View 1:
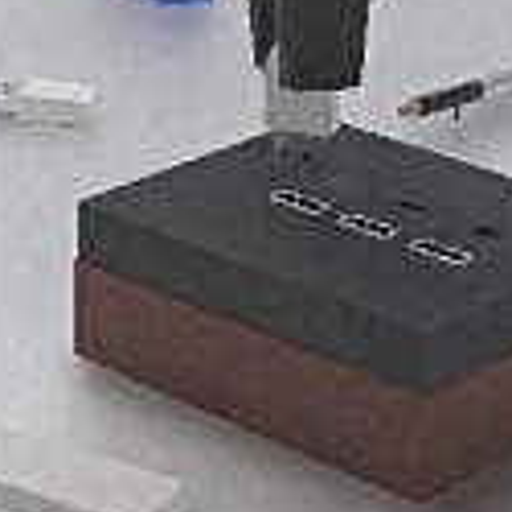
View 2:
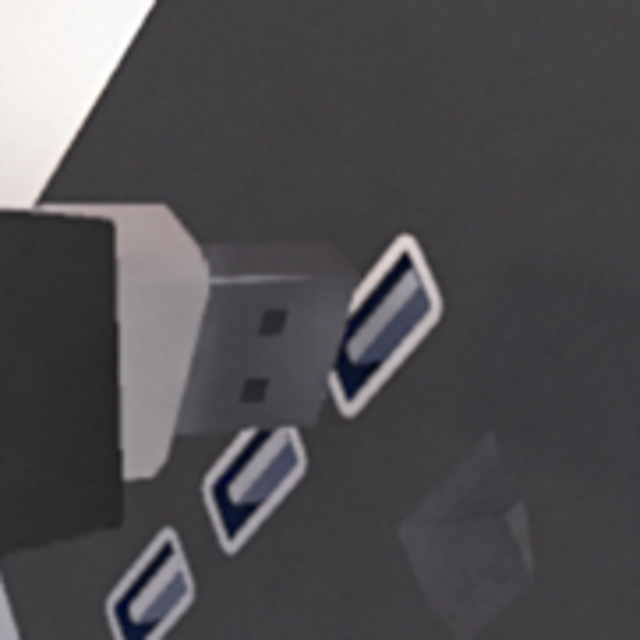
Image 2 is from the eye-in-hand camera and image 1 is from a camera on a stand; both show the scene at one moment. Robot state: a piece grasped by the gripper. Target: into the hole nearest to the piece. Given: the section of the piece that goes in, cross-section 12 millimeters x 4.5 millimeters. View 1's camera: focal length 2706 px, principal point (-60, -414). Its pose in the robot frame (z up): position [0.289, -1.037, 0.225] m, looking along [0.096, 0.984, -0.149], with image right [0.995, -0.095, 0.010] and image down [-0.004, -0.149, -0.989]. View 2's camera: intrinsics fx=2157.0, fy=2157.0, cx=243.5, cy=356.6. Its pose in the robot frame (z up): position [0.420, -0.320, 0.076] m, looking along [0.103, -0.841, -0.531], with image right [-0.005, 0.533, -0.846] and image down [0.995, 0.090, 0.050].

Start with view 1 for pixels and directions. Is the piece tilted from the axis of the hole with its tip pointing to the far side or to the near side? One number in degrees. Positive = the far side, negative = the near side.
4
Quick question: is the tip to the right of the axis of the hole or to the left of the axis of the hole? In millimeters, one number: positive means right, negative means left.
-0.6
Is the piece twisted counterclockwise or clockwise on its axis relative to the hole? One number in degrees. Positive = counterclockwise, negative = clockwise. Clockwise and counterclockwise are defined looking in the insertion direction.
24
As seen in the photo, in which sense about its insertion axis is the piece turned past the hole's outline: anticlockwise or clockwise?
anticlockwise
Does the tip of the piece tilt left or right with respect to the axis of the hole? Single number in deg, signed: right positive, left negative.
-1
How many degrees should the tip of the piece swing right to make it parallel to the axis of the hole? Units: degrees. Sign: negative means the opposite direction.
1
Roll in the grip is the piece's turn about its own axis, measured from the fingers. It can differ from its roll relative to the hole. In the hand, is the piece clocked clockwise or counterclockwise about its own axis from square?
clockwise
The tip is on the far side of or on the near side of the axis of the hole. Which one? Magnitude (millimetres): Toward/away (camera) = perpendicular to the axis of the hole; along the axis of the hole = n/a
2.3 mm to the far side
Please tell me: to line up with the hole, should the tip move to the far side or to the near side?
near side
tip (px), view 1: (297, 173)
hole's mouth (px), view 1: (299, 202)
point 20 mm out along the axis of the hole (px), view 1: (302, 119)
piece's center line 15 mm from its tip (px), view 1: (300, 113)
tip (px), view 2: (324, 334)
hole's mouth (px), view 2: (377, 327)
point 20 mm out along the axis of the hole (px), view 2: (122, 341)
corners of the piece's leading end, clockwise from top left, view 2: (331, 239), (363, 275), (317, 427), (289, 390)
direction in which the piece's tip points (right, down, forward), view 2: [0.88, -0.05, 0.47]
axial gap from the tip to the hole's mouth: 6.0 mm
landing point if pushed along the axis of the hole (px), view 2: (397, 330)
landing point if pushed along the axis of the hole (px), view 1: (297, 198)
